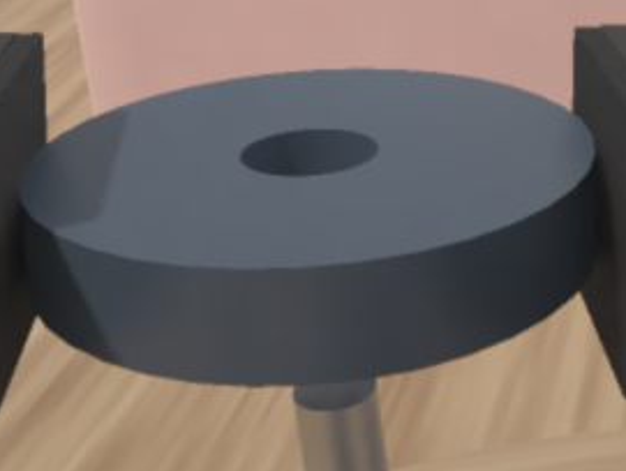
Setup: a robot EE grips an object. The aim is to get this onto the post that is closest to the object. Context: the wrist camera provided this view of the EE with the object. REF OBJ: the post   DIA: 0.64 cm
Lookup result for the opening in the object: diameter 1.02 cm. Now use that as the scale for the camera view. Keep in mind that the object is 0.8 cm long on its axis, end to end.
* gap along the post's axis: 10.7 mm
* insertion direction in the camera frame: [0.12, 0.96, 0.24]
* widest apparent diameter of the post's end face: 85 px
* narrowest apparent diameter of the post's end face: 44 px
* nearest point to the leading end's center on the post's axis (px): [315, 259]
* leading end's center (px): [315, 253]
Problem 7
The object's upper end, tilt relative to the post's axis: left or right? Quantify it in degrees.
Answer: right, 4.4°
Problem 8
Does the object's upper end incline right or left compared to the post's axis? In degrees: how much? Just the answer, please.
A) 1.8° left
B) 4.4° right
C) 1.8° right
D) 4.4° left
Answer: B
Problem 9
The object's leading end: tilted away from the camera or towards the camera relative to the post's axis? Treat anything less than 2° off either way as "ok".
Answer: towards
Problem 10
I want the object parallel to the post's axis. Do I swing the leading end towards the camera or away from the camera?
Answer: away
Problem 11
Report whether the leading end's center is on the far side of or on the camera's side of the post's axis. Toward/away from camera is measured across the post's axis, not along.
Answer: far side
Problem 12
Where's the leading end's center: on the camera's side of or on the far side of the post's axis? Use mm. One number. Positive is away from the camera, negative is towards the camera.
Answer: 1.0
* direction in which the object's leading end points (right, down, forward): [0.05, 0.98, 0.20]
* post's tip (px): [334, 388]
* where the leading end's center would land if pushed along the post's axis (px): [334, 381]
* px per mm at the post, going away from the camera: 6.8
